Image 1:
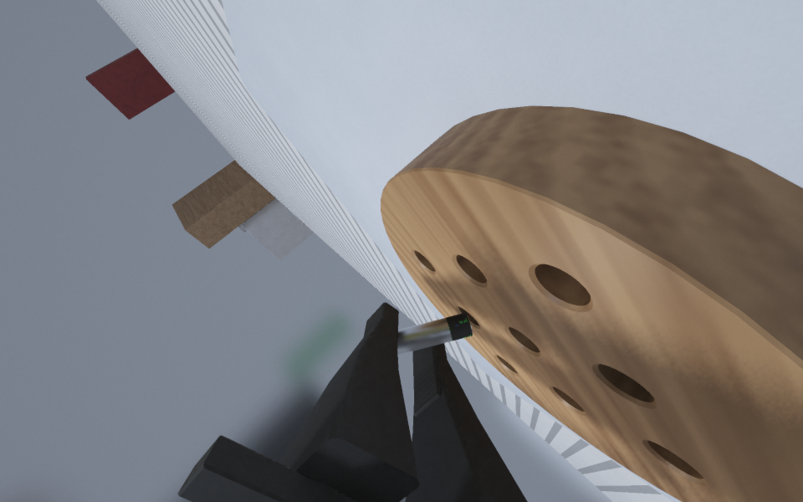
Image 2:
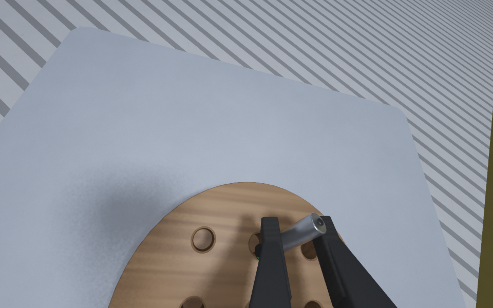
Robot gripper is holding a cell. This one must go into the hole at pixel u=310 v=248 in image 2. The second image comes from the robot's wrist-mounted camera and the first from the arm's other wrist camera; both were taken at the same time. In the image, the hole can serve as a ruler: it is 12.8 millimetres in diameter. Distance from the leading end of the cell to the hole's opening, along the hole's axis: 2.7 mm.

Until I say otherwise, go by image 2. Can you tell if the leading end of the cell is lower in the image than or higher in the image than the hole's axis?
Lower

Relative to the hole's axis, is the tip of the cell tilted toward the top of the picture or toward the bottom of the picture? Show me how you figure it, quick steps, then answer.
Tip at [261, 253]
30 mm back along its center line: [297, 233]
If it were straight, that would be at [280, 258]
The difference has a component of 27.7 px toward the top of the picture
At about 2.25 px/mm, that's 27.7 / 2.25 = 12.3 mm
Its back end leans asin(12.3 / 30) = 24° that way, so its tip points toward the bottom of the picture
Answer: Down

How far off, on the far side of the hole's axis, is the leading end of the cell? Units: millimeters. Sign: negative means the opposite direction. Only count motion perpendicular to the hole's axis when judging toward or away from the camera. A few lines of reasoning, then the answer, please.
Image 2: tip at [261, 253], hole at [310, 248]
Image 1: tip at [469, 323], hole at [423, 262]
Let g be the gap along the axis, d the offset away from image 2's camera, and s the offset downward in image 2
s ≈ 7.4 mm
In image 2 it looks -28.4 mm out along the axis: 0.5 g + 0.86 d - 0.04 s = -28.4
In image 1 it looks 4.7 mm out along the axis: 0.96 g - 0.11 d - 0.24 s = 4.7
Solving: g = 2.8 mm, d = -34.3 mm
Answer: -34.3

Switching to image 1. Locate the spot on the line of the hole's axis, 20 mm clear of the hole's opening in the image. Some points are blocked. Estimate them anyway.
[390, 294]

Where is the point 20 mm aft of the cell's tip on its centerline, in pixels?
[426, 335]

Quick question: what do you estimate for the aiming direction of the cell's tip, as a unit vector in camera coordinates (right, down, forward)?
[0.96, -0.26, -0.05]

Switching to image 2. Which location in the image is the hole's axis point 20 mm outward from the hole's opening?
[329, 250]

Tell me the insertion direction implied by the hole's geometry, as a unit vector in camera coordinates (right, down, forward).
[-0.23, 0.39, 0.89]

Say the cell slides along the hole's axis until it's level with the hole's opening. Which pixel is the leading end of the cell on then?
[259, 252]

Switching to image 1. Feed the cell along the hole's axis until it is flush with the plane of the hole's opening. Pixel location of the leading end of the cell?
[473, 319]

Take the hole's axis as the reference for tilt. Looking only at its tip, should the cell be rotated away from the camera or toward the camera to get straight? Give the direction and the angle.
Away from the camera, 11°
